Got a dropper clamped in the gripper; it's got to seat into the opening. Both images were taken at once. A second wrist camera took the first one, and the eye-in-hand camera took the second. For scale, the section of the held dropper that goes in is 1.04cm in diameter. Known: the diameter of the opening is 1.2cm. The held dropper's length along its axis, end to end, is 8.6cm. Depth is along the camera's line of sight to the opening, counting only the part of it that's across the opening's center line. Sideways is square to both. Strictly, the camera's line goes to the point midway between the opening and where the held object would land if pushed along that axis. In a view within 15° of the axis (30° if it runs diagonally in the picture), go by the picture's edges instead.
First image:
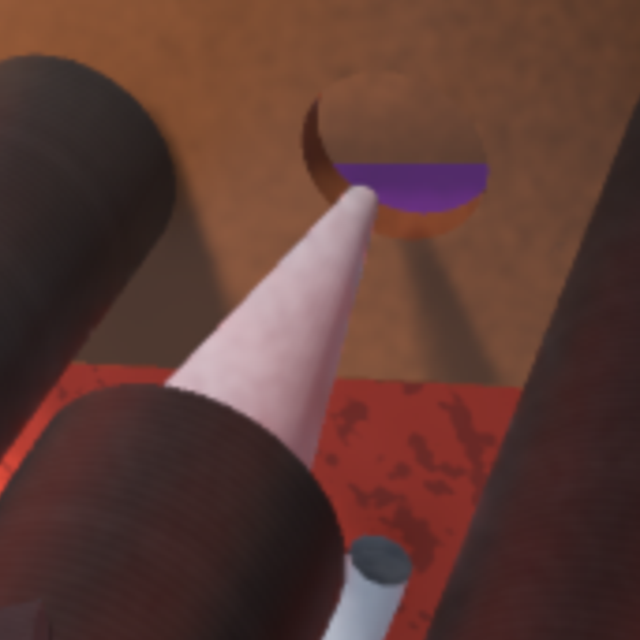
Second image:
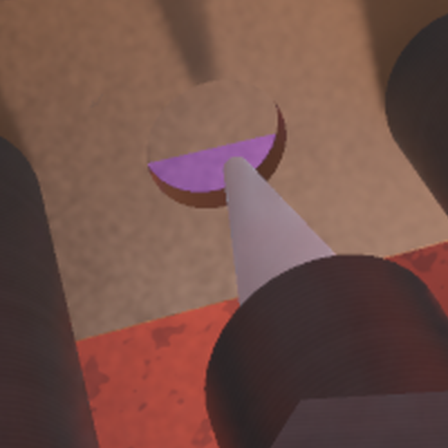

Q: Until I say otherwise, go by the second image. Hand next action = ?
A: It's lined up and straight, so slide it straight in.
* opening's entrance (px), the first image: (393,156)
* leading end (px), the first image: (362,200)
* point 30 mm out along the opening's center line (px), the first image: (227,446)
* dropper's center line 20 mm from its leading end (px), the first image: (254,396)
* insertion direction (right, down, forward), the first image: [0.40, -0.38, 0.83]
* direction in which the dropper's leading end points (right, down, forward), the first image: [0.39, -0.39, 0.83]
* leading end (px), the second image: (235,167)
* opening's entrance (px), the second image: (217,144)
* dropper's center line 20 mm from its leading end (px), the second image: (292,288)
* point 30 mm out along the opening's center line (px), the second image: (304,330)
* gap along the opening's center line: 5.1 mm
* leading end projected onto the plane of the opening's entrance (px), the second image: (222,141)
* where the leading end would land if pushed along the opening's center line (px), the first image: (386,159)
